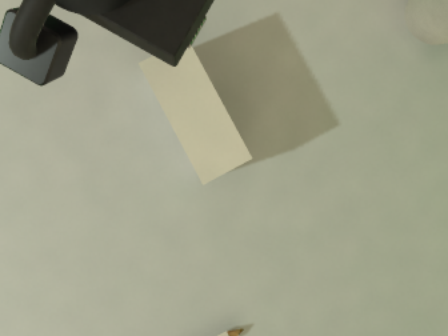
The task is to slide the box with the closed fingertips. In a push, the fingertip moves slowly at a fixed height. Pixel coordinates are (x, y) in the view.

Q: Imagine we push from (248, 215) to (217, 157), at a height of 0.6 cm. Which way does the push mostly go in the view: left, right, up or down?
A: up

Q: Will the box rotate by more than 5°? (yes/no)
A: no
